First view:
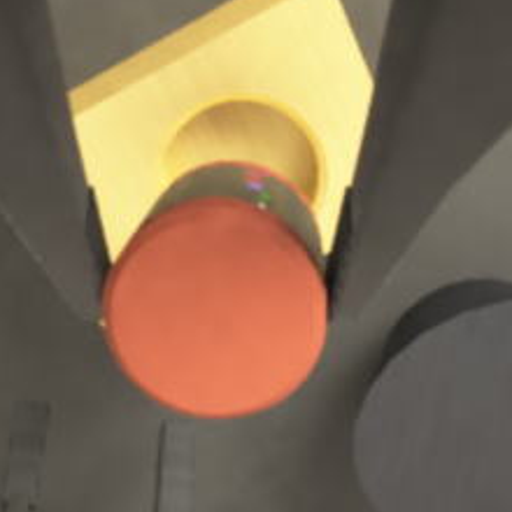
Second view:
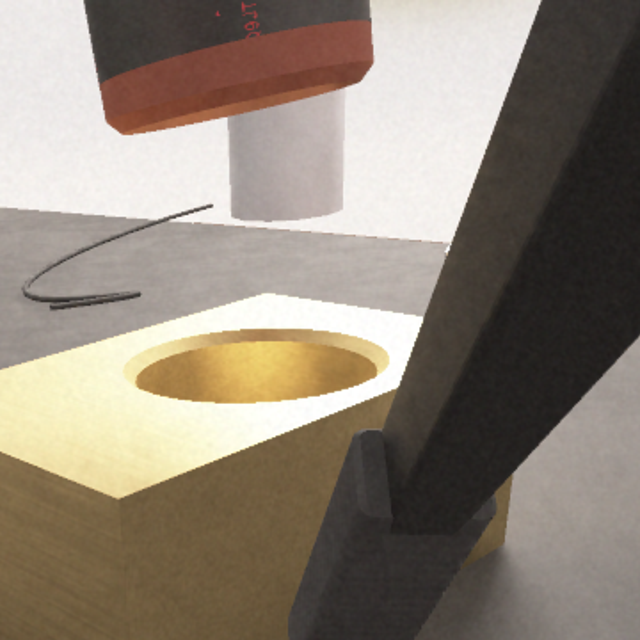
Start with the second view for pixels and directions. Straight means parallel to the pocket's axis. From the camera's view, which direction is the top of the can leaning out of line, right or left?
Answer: Left
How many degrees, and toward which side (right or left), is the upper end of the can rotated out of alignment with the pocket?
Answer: 7° to the left
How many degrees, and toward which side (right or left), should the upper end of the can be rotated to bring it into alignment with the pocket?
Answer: 7° to the right
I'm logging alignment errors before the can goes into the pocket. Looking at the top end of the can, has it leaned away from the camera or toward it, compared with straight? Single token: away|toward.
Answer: away
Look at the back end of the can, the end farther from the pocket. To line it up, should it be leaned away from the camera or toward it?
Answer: Toward it
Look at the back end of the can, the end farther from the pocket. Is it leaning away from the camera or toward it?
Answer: Away
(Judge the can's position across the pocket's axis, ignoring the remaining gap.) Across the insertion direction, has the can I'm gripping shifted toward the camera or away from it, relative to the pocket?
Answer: It has shifted toward the camera.
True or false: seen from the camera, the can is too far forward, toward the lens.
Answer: True
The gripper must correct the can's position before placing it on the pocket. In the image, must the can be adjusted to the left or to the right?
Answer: To the right
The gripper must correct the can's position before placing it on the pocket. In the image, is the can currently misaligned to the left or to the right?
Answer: To the left
